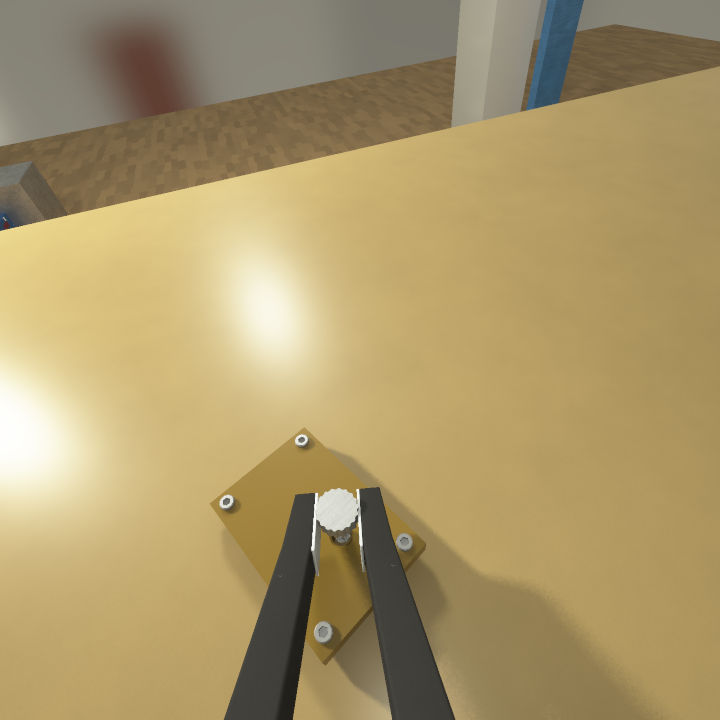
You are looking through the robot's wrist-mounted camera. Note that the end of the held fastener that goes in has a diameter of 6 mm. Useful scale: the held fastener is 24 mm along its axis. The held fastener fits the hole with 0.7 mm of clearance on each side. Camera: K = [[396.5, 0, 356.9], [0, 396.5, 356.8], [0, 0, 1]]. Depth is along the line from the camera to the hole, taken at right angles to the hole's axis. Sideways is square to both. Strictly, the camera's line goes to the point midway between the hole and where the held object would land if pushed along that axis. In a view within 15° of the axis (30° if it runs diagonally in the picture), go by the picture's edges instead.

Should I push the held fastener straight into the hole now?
Not yet. Tilt the held fastener's tail end 2° to the left, pivoting on its tip. Then push it straight in.
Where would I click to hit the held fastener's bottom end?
(342, 534)
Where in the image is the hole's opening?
(341, 535)
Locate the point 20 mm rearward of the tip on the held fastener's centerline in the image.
(337, 513)
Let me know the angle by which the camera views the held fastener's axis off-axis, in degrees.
20°
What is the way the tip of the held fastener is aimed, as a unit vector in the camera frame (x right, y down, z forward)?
[0.06, 0.68, 0.73]
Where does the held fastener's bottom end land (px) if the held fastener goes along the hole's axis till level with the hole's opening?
(342, 534)
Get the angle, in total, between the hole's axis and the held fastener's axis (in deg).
2°
